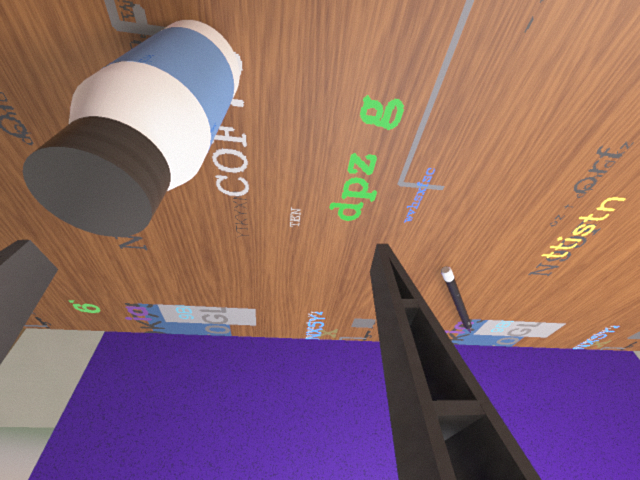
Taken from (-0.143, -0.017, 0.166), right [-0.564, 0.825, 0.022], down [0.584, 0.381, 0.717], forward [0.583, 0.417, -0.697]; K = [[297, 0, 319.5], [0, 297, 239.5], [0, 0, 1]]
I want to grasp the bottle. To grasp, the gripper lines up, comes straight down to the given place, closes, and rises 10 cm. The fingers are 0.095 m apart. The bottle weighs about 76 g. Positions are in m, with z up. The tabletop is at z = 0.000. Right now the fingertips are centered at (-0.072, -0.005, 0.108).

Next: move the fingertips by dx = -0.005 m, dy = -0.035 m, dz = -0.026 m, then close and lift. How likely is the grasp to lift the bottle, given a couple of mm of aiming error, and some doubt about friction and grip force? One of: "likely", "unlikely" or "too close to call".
likely
